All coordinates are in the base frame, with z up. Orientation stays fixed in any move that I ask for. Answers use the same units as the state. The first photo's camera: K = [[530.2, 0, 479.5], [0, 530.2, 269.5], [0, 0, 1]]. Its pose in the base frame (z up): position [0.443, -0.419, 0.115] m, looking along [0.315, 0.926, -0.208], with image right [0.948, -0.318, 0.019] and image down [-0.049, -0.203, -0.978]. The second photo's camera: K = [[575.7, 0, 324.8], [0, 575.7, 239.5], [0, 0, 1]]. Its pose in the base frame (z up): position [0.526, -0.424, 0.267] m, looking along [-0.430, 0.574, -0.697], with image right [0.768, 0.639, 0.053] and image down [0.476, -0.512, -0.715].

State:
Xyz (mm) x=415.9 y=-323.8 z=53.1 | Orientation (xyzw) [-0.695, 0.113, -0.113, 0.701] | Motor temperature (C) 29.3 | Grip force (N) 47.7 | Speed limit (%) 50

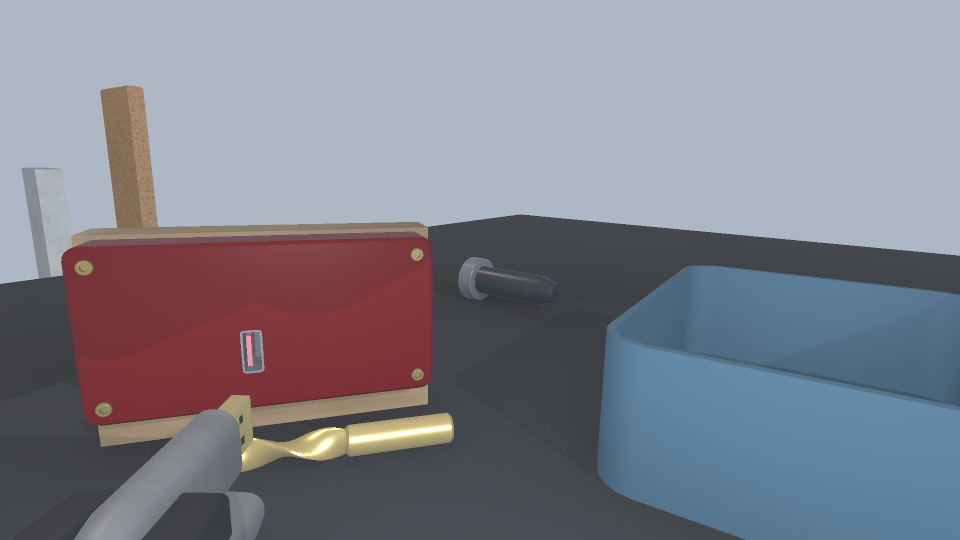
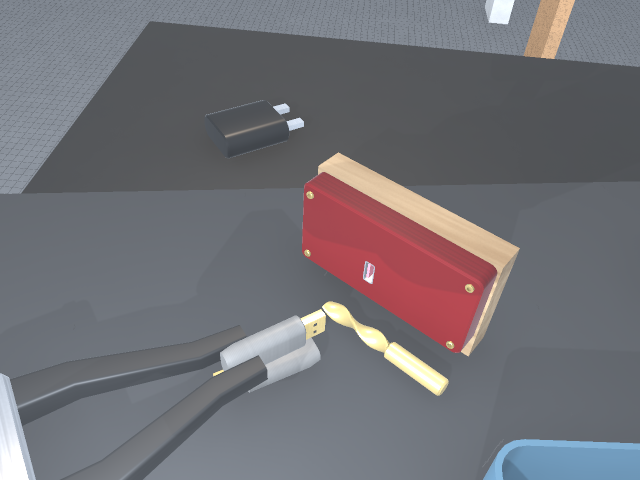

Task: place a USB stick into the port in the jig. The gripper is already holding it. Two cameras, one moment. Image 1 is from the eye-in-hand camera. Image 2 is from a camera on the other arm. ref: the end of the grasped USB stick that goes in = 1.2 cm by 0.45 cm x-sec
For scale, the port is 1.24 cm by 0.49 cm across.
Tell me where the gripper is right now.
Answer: x=415.9 y=-323.8 z=53.1

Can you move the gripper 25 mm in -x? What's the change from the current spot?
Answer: x=-25.0 y=0.0 z=0.0
